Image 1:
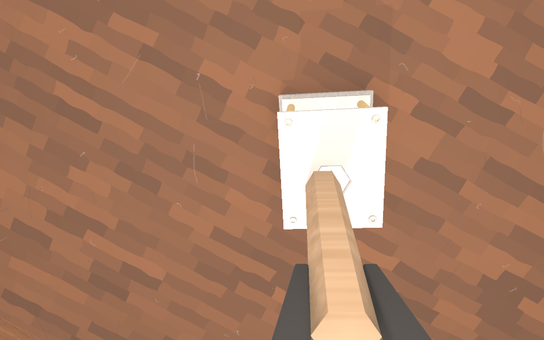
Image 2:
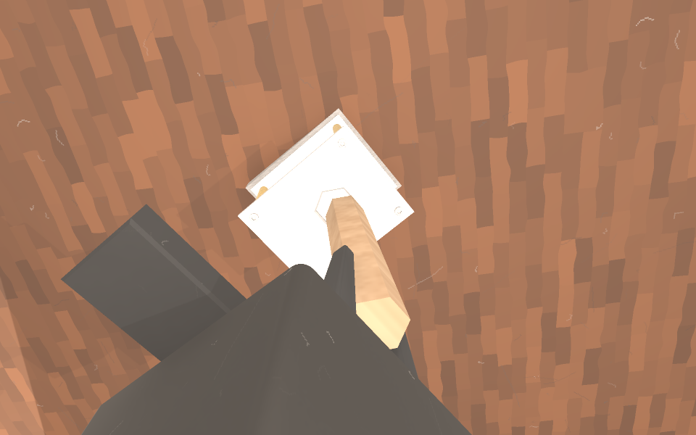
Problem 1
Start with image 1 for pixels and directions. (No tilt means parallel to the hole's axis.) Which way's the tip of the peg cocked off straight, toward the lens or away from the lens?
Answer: Toward
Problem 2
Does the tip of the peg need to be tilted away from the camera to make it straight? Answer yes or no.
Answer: yes
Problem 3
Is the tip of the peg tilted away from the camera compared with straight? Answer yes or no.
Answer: no
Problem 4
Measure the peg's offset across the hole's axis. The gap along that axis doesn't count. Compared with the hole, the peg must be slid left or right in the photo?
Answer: Right
